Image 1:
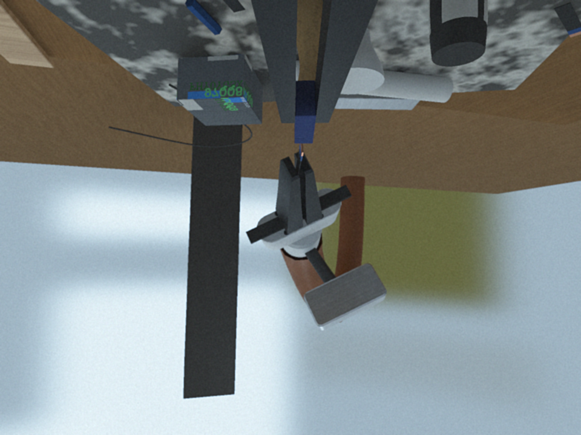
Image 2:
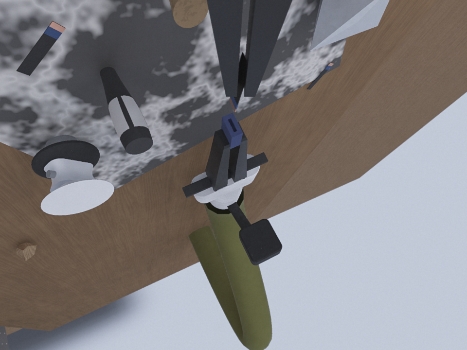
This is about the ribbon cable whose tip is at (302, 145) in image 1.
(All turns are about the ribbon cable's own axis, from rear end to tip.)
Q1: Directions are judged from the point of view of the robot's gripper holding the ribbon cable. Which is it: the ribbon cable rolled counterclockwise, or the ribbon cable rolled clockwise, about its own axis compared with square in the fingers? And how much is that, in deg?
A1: 22° counterclockwise

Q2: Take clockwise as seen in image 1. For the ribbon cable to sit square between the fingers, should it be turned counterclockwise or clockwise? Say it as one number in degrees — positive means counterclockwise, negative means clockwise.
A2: 22

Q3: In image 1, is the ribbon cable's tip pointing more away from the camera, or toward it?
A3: Toward
